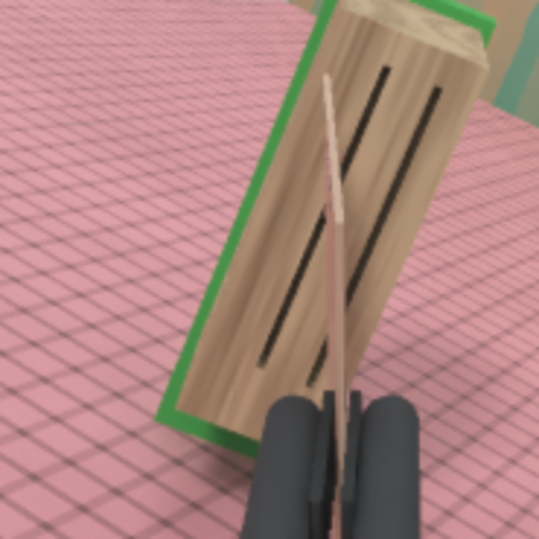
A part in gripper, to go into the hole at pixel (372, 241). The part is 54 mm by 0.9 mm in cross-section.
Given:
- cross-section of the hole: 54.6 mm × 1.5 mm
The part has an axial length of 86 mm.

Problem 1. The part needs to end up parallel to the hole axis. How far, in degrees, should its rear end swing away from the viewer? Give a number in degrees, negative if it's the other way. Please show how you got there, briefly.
Leading end at (328, 248)
50 mm back along its center line: (335, 358)
If it were straight, that would be at (309, 369)
The difference has a component of 13.5 px toward the viewer
At about 7.57 px/mm, that's 13.5 / 7.57 = 1.8 mm
Its rear end leans asin(1.8 / 50) = 2° that way, so its leading end points away from the viewer
Answer: 2
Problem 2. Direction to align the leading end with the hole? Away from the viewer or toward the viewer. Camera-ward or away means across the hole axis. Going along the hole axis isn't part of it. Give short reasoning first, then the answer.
Leading end at (328, 248), hole at (372, 241)
Gap along the axis ≈ 10.4 mm
Pushed straight in, it lands at (332, 229)
Its miss has a component of 7.3 px toward the viewer
Scale that way ≈ 5.98 px/mm
Offset = 7.3 / 5.98 = 1.2 mm
Answer: Away
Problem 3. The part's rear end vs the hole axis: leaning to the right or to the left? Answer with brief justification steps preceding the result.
Leading end at (328, 248)
50 mm back along its center line: (335, 358)
If it were straight, that would be at (309, 369)
The difference has a component of 24.5 px to the right
At about 8.11 px/mm, that's 24.5 / 8.11 = 3.0 mm
Its rear end leans asin(3.0 / 50) = 3° that way, so its leading end points to the left
Answer: Right
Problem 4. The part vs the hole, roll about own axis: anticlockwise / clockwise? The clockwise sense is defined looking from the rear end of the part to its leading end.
Anticlockwise
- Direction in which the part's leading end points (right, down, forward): [-0.07, -0.25, 0.97]
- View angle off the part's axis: 16°
